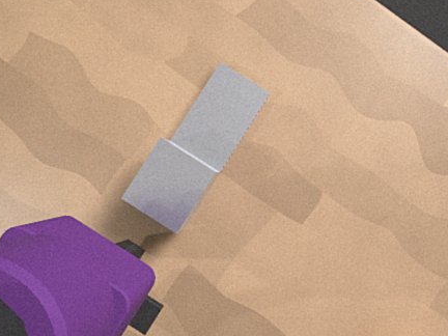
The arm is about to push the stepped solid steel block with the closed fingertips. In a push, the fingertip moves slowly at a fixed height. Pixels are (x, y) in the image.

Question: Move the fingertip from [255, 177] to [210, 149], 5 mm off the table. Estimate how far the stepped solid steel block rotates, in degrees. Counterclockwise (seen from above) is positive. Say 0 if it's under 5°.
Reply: 22
